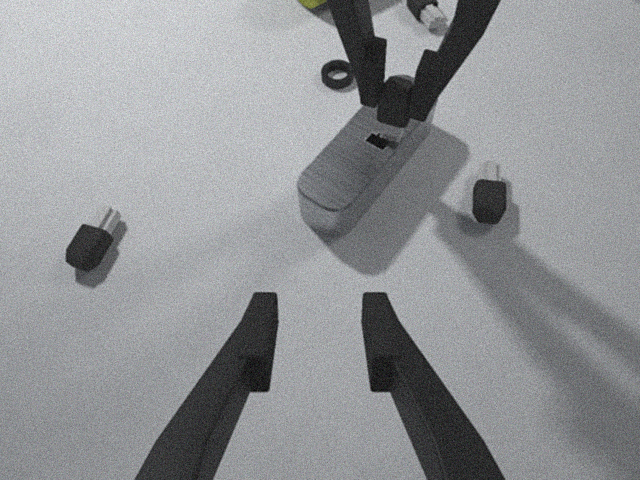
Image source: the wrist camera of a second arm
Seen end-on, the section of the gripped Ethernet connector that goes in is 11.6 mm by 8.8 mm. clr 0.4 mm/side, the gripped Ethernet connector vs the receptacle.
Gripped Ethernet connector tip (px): [391, 136]
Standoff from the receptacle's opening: 3 mm
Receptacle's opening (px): [377, 141]

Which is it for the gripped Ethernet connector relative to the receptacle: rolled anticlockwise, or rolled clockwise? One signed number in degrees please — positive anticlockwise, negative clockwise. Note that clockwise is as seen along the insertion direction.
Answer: 14

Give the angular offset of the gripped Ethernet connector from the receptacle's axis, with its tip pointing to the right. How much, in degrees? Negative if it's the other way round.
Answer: 0
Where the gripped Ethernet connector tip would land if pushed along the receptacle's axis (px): [390, 138]
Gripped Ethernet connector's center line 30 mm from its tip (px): [396, 96]
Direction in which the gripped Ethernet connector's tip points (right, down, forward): [0.04, 0.47, 0.88]
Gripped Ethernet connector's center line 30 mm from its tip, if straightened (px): [397, 96]

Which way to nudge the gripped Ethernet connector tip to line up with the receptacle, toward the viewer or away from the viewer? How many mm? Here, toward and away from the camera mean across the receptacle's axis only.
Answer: Toward, 3 mm

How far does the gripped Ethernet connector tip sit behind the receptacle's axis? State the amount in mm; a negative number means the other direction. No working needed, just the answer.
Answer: 3

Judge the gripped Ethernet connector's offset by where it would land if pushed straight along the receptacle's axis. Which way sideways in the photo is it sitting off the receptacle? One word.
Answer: right
